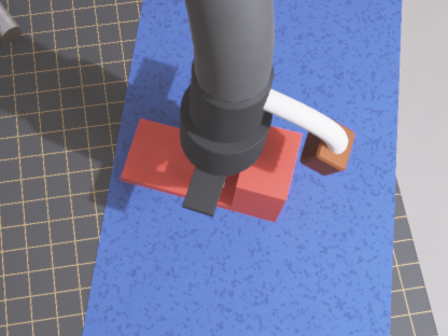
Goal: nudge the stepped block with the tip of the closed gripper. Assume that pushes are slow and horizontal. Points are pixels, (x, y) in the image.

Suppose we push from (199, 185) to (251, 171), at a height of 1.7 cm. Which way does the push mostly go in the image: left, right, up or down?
right

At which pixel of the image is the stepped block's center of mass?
(242, 170)

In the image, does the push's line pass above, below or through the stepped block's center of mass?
Through it

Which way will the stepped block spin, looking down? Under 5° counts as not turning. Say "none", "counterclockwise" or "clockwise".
none
